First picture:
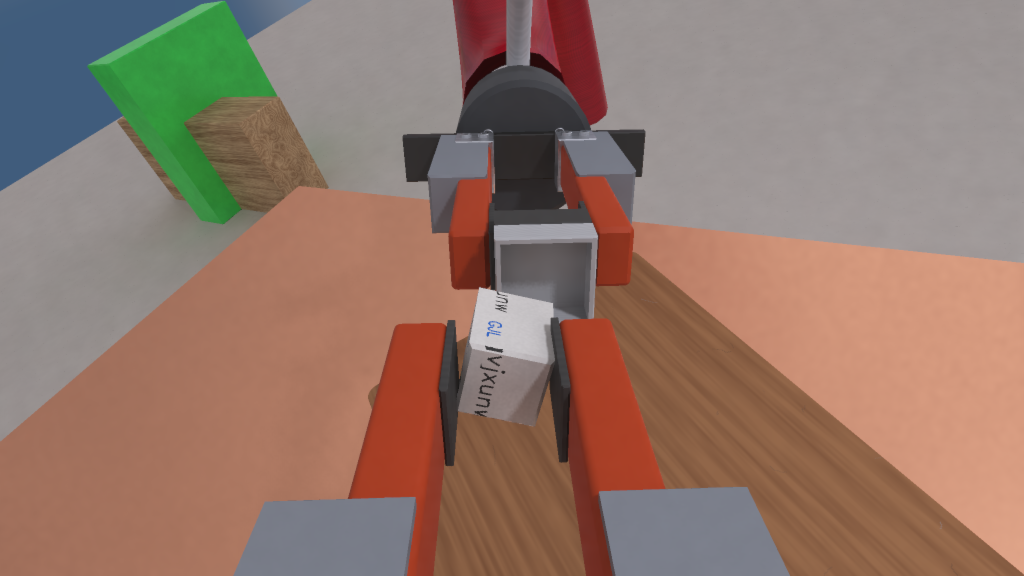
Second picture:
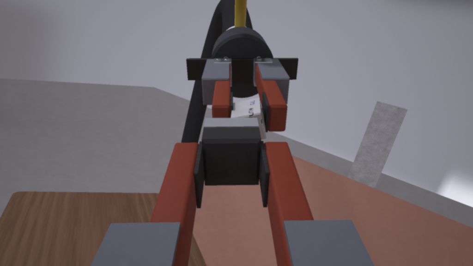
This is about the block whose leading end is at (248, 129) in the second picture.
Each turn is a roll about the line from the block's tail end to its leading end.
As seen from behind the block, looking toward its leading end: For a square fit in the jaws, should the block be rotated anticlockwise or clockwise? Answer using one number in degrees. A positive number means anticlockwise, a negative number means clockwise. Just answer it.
14
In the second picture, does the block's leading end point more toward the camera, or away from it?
toward
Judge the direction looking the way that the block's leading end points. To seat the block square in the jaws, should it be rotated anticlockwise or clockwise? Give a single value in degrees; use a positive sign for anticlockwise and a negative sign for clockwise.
14
